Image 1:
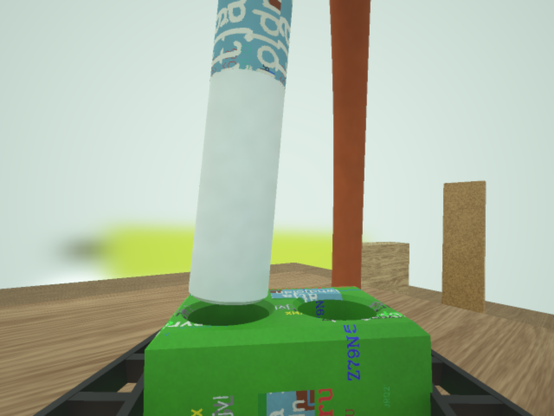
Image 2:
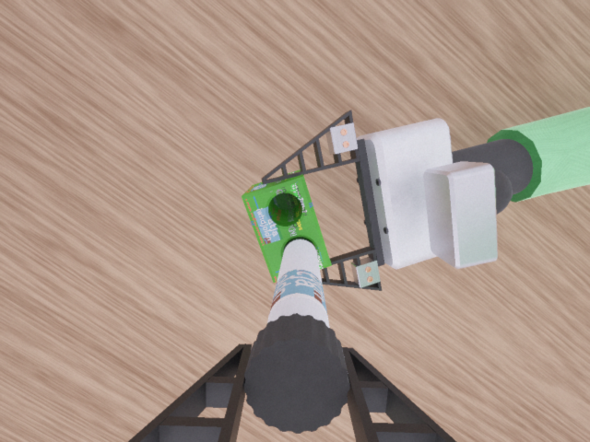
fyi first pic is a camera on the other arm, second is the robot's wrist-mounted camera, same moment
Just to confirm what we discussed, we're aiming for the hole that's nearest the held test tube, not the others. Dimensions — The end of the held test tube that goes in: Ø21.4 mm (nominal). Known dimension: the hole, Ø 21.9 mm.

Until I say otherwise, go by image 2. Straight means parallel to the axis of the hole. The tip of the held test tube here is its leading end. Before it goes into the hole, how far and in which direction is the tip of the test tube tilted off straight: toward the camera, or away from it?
5° away from the camera
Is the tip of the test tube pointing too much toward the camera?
No
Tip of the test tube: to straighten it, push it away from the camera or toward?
Toward
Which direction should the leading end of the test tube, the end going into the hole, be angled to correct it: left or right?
left
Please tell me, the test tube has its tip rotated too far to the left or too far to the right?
Too far to the right.
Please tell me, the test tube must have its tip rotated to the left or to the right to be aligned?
To the left.
